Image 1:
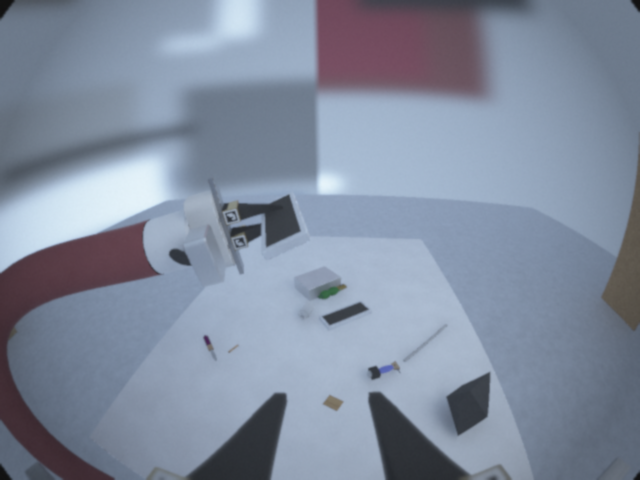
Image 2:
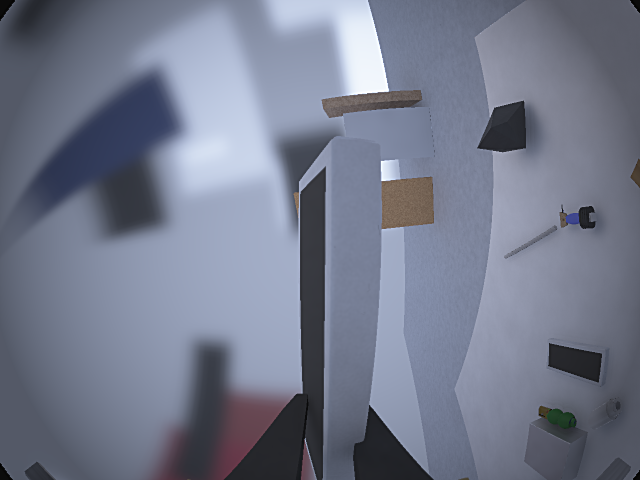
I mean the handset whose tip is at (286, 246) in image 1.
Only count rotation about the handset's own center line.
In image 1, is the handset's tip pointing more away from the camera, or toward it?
toward

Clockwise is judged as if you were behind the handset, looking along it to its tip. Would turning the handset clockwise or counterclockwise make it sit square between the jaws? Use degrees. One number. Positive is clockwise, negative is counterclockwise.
-14
